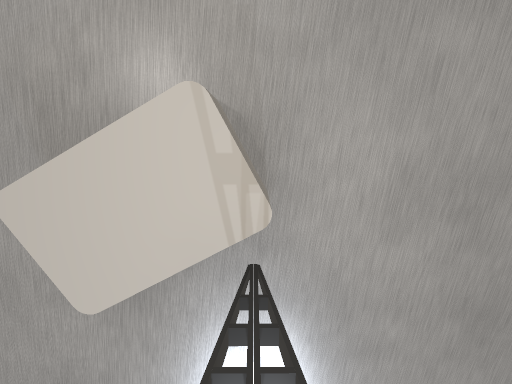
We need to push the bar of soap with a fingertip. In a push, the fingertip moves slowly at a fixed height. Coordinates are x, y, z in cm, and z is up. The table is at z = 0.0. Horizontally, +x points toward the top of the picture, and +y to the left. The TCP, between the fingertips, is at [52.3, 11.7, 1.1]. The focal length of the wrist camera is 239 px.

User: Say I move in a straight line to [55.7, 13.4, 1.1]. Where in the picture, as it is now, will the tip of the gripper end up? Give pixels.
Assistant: [214, 199]

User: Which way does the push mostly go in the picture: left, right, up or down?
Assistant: up

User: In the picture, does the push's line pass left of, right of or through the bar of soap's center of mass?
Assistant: Right of it

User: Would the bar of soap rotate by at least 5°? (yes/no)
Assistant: yes
